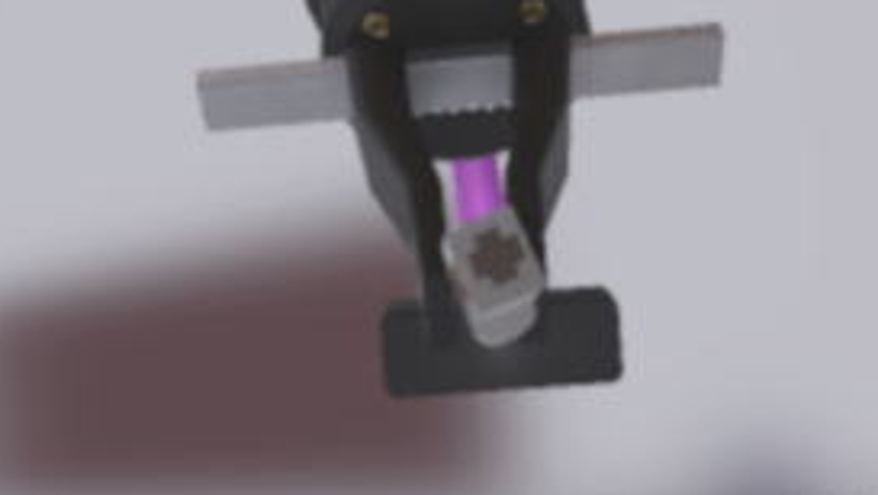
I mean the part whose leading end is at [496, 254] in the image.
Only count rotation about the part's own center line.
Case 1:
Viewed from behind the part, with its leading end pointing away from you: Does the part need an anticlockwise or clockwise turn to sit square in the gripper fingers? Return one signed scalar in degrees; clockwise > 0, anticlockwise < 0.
-19

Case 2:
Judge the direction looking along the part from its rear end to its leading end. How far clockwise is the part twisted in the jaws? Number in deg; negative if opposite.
19
